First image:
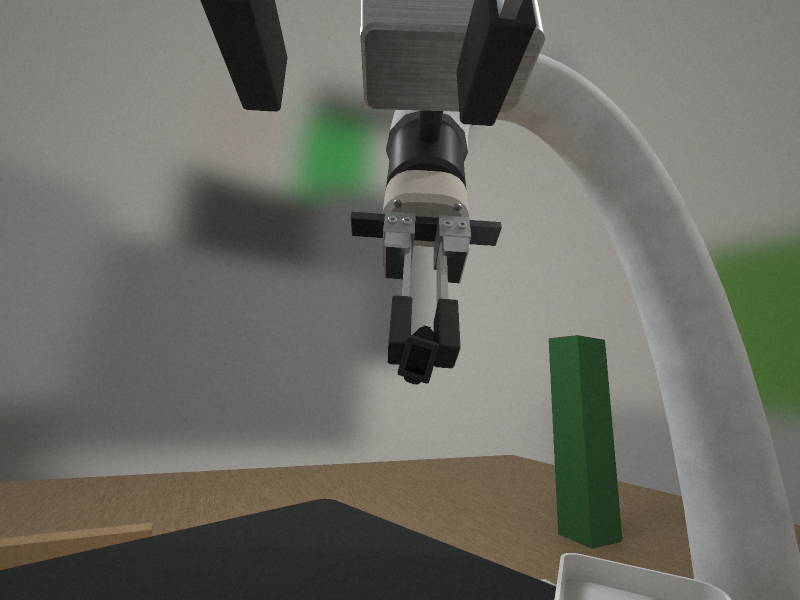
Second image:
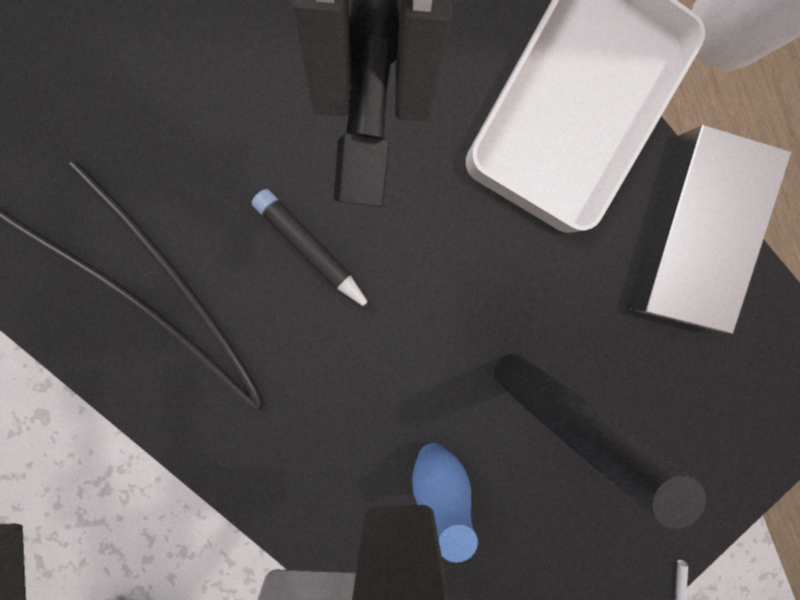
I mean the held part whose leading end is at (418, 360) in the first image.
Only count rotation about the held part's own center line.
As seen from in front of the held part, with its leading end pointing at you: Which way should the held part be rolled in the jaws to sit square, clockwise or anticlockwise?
Anticlockwise
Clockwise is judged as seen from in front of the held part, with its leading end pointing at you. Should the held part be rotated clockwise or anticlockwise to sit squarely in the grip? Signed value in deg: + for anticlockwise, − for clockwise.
12.3
